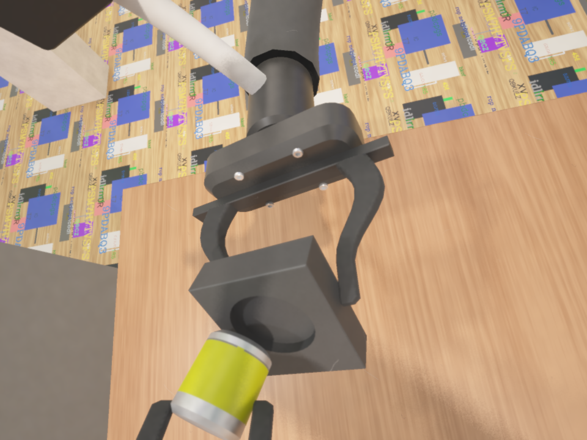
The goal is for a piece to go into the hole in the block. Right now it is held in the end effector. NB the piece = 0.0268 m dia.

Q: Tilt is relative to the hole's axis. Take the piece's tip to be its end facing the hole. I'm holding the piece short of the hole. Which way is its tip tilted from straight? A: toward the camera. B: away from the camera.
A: A
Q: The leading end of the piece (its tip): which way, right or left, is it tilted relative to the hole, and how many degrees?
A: Right, 7°
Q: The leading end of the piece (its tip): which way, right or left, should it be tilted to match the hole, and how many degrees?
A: Left, 7°
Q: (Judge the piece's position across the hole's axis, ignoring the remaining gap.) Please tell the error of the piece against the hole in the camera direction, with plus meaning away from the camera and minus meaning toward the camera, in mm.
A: +9.7 mm
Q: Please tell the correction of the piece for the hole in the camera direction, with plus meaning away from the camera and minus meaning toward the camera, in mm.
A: -9.7 mm
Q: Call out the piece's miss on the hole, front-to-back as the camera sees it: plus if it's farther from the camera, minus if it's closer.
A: +9.7 mm
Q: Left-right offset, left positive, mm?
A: 8.6 mm
